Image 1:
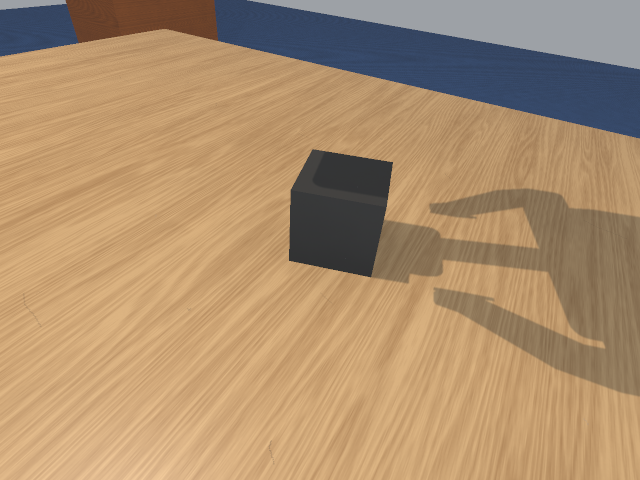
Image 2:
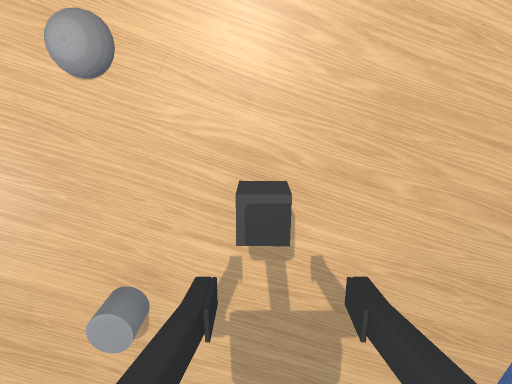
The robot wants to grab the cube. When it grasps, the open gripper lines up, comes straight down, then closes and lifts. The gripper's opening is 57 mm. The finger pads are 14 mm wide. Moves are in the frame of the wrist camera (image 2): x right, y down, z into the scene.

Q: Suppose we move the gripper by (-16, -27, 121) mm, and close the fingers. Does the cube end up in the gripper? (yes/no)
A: no
